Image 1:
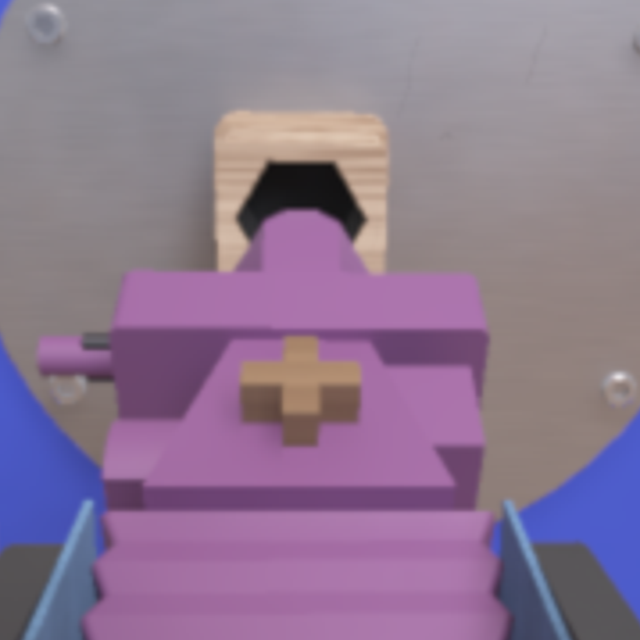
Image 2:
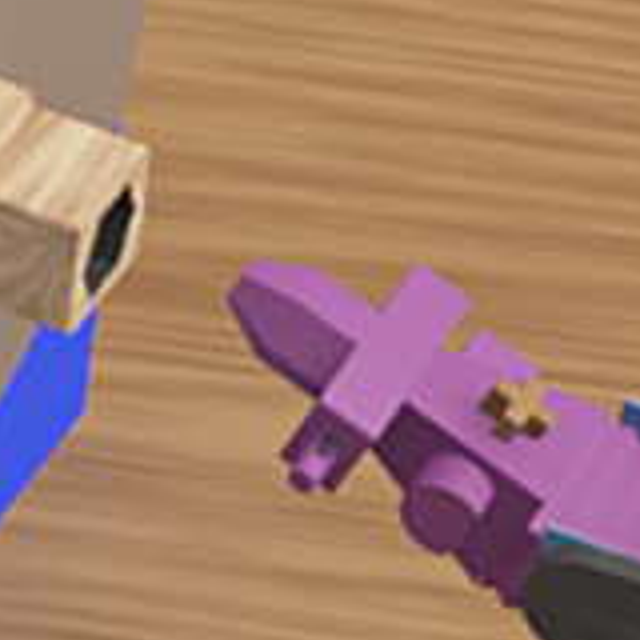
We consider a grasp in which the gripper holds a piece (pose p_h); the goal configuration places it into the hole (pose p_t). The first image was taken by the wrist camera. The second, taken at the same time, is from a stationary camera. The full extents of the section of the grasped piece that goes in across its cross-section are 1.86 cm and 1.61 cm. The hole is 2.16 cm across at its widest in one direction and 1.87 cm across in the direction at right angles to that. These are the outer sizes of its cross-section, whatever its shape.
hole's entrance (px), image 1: (301, 219)
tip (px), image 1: (301, 233)
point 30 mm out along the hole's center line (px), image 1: (300, 260)
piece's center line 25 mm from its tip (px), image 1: (300, 342)
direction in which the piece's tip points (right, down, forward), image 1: [-0.04, -0.60, 0.80]
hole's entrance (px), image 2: (109, 241)
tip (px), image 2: (239, 279)
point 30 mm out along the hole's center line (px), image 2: (270, 302)
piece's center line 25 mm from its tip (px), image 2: (360, 366)
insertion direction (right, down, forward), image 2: [-0.87, -0.36, 0.33]
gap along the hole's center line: 23.9 mm
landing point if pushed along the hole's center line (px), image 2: (110, 230)
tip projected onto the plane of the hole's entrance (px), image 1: (301, 204)

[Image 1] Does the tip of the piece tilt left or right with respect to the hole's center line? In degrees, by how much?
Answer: 0°

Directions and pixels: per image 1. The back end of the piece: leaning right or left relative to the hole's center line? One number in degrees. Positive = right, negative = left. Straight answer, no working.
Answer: 0

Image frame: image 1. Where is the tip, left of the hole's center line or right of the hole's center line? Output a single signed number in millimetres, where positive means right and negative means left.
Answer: 0.1

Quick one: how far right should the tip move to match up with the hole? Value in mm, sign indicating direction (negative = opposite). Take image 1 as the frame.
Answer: -0.1

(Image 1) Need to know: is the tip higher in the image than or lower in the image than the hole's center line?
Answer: higher

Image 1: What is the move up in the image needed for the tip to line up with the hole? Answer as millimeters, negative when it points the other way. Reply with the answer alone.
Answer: -2.4

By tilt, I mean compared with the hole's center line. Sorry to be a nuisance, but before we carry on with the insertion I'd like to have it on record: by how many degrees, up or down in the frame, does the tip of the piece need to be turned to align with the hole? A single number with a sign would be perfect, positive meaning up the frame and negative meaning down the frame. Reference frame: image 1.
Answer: -20°

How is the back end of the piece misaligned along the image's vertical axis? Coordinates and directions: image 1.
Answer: Tilted down

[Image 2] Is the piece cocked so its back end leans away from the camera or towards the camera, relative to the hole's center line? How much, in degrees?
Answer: 14° away

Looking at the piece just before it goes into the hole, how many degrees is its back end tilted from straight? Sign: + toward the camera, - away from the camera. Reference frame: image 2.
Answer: -14°
